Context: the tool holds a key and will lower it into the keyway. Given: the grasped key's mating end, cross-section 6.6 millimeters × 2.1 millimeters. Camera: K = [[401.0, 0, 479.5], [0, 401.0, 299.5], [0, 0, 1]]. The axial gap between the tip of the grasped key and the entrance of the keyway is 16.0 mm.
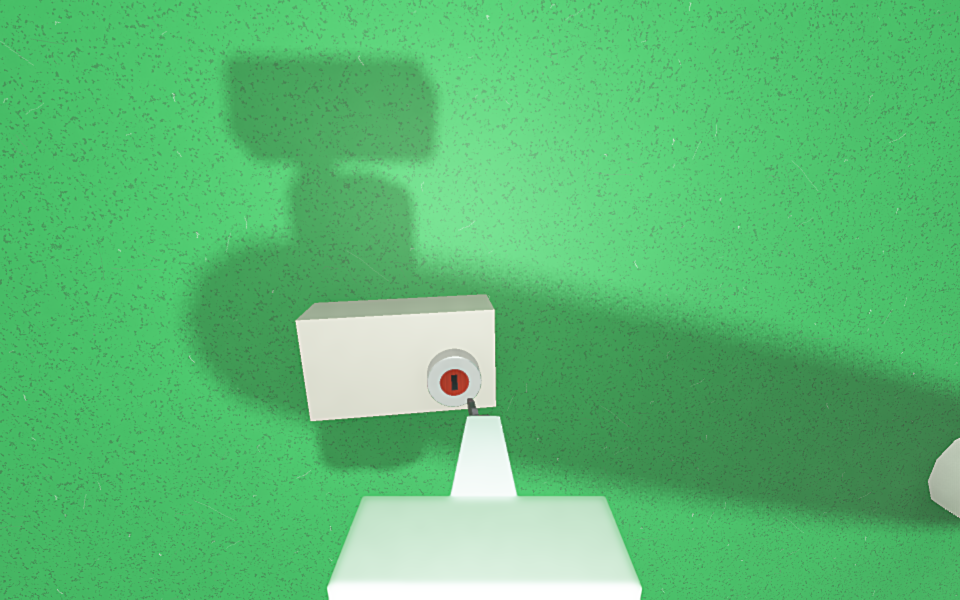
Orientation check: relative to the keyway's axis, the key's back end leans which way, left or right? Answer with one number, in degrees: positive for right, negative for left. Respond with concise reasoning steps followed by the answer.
Tip at (469,400)
10 mm back along its center line: (474,415)
If it were straight, that would be at (472,413)
The difference has a component of 2.3 px right
At about 2.75 px/mm, that's 2.3 / 2.75 = 0.8 mm
Its back end leans asin(0.8 / 10) = 5° that way, so its tip points left
Answer: 5

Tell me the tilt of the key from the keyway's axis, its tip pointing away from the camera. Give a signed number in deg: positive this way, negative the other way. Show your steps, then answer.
Tip at (469,400)
10 mm back along its center line: (474,415)
If it were straight, that would be at (472,413)
The difference has a component of 1.8 px away from the camera
At about 2.44 px/mm, that's 1.8 / 2.44 = 0.7 mm
Its back end leans asin(0.7 / 10) = 4° that way, so its tip points towards the camera
Answer: -4

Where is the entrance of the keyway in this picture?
(454,382)

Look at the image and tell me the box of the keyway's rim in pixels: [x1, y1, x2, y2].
[450, 374, 458, 390]

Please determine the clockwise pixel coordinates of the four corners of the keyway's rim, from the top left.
(450,374), (457,374), (458,390), (451,390)

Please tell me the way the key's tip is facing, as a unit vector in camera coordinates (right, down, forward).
[-0.20, -0.31, 0.93]

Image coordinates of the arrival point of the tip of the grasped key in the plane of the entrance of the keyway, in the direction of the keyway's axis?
(466,381)
